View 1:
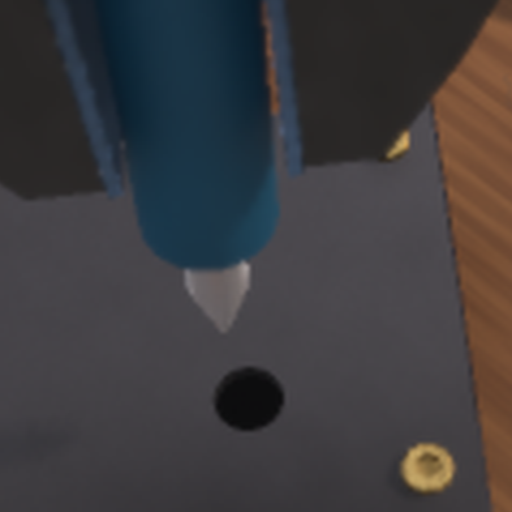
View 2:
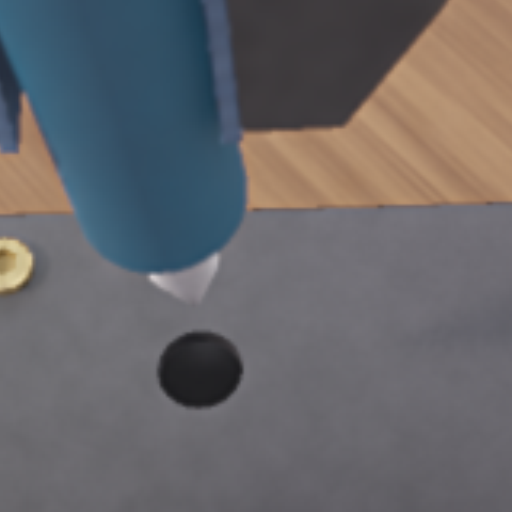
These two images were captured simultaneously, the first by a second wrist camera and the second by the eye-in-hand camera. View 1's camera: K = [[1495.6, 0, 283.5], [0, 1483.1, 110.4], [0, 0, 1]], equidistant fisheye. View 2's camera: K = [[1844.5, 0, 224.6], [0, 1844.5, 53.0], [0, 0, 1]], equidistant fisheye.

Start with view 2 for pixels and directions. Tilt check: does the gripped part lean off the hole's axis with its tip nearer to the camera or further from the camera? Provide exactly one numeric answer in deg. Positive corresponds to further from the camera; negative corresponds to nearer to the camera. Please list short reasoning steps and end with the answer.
If it were straight, the gripped part would be seen about 28° from end-on
It's seen about 23° from end-on
Its upper end leans 28 - 23 = 5° nearer to the camera, so its tip points further from the camera
Final answer: 5
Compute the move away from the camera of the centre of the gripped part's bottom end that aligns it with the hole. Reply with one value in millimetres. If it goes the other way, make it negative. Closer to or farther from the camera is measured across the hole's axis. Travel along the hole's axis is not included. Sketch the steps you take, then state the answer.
View 2: tip at (195, 300), hole at (200, 369)
View 1: tip at (224, 329), hole at (248, 398)
Let g be the gap along the axis, d the offset away from view 2's camera, and s the offset to the right in view 2
s ≈ 0.6 mm
In view 2 it looks 4.9 mm out along the axis: 0.43 g + 0.9 d = 4.9
In view 1 it looks 6.5 mm out along the axis: 0.41 g - 0.91 d - 0.04 s = 6.5
Solving: g = 13.6 mm, d = -1.0 mm
Final answer: 1.0
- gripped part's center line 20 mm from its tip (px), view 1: (205, 194)
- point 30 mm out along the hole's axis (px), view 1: (213, 245)
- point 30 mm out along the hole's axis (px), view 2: (161, 171)
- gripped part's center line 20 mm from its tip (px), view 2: (155, 176)
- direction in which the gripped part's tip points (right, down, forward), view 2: [0.11, 0.50, 0.86]
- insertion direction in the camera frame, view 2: [0.07, 0.57, 0.82]
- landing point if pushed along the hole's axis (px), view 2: (210, 379)
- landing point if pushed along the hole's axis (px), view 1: (239, 391)
